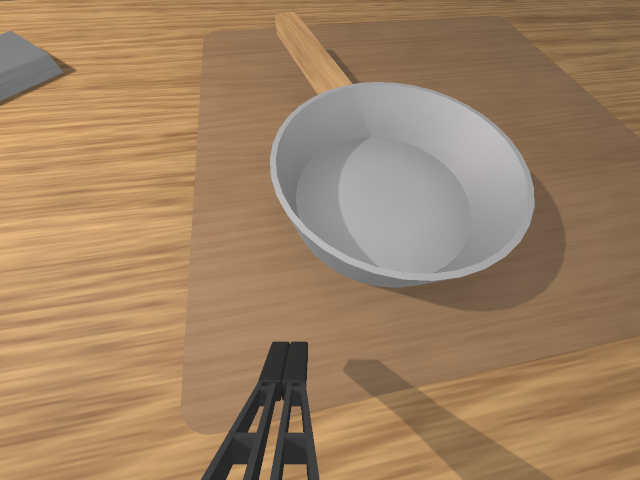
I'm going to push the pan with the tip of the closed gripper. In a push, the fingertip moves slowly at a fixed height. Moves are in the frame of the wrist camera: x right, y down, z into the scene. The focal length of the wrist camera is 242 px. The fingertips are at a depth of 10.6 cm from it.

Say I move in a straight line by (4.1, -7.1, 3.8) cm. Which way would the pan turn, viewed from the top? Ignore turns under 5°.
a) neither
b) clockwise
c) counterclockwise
a
